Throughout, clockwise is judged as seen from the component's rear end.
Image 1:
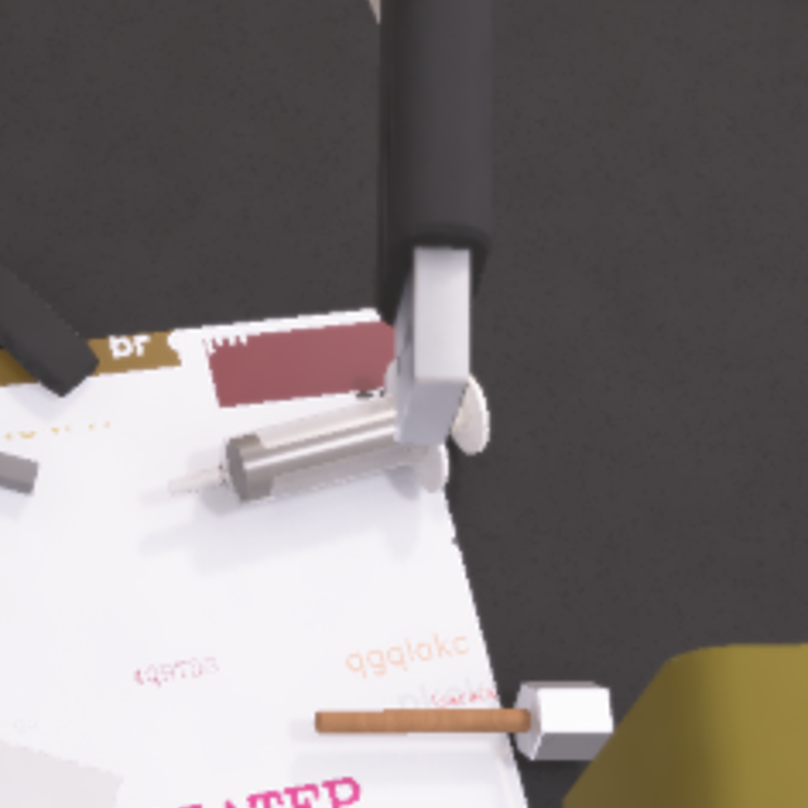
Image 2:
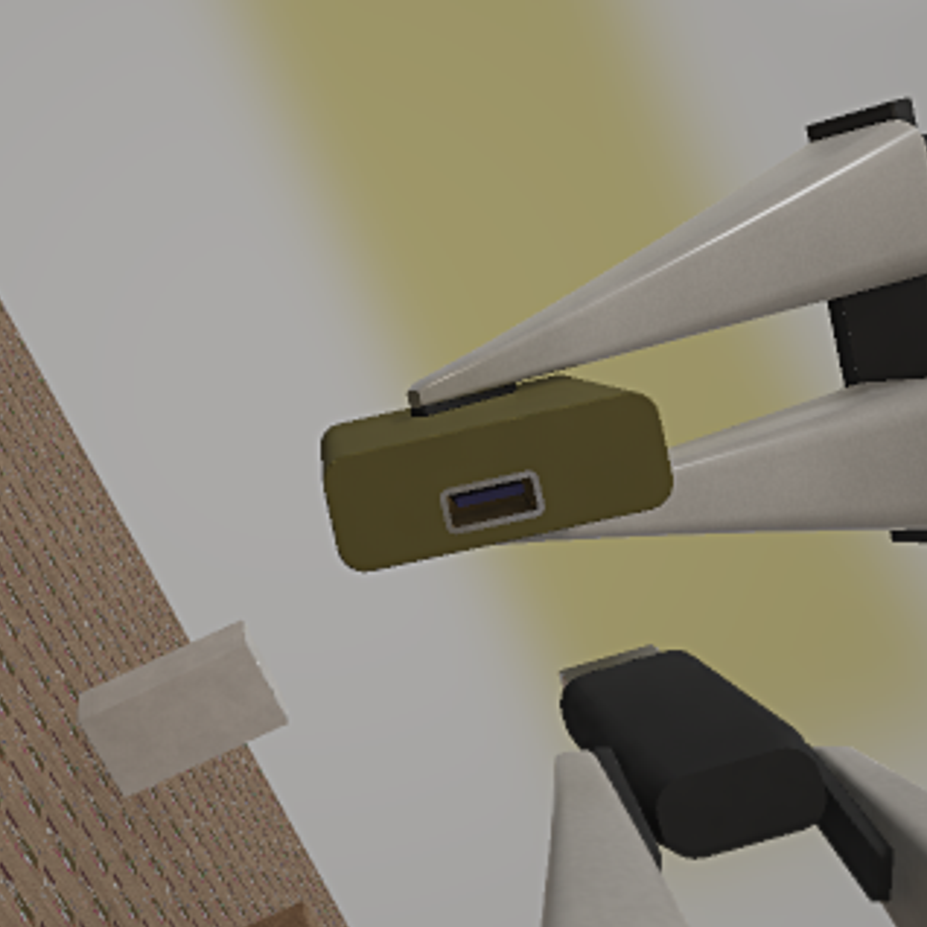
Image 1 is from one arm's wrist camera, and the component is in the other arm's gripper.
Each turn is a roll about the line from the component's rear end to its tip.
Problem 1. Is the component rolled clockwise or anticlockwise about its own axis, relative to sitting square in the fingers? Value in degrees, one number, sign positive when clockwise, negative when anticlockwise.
-14.7
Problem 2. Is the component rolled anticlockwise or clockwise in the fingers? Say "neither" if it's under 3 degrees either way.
Anticlockwise
